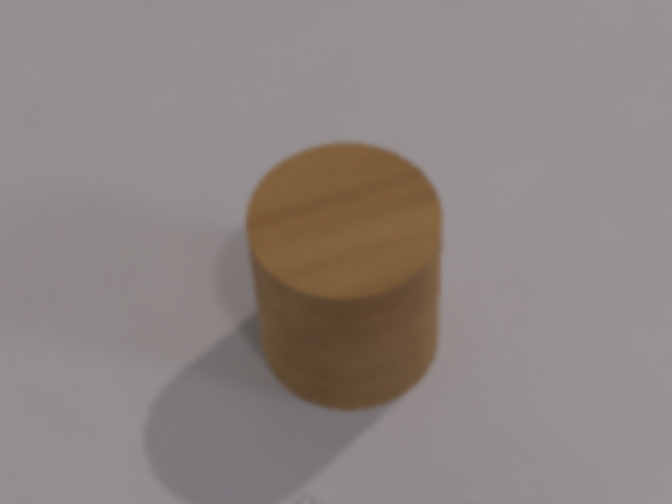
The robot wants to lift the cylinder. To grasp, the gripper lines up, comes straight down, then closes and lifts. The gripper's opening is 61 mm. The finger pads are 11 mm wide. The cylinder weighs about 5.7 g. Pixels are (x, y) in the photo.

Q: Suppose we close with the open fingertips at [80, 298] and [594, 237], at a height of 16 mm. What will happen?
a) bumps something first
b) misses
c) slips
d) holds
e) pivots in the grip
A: d
